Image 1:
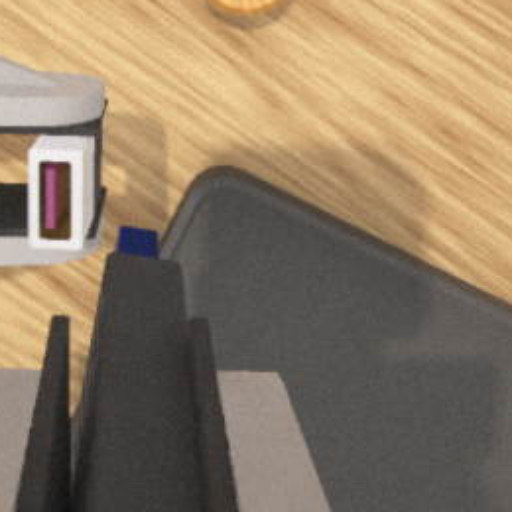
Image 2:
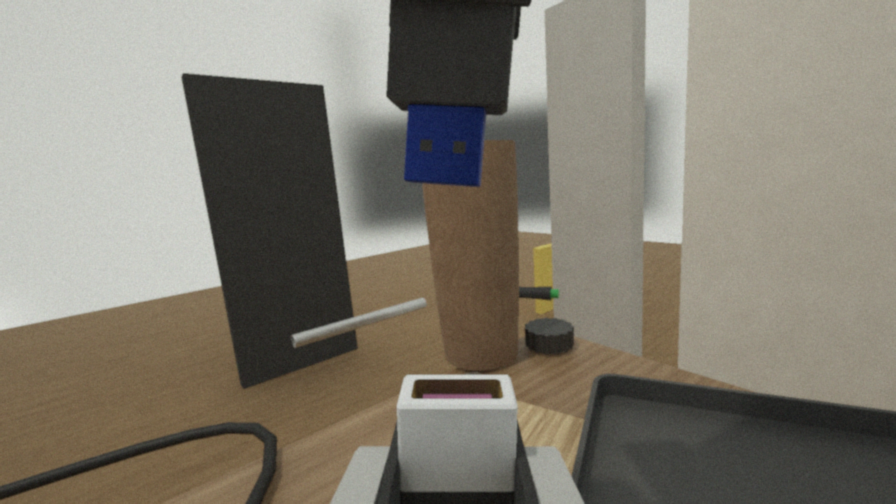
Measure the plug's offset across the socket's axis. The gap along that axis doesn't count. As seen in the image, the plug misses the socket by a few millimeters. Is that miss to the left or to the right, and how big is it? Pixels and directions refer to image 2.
To the left, 2.1 mm
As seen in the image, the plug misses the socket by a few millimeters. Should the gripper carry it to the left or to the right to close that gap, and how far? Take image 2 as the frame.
To the right, 2.1 mm
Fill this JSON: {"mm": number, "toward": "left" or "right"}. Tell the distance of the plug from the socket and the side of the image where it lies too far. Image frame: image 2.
{"mm": 2.1, "toward": "left"}
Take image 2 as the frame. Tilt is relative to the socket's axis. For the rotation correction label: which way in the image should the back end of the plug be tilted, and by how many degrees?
Left, 4.4°
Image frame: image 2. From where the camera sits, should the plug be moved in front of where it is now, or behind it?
in front
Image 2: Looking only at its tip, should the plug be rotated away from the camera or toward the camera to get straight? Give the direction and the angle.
Away from the camera, 4.8°
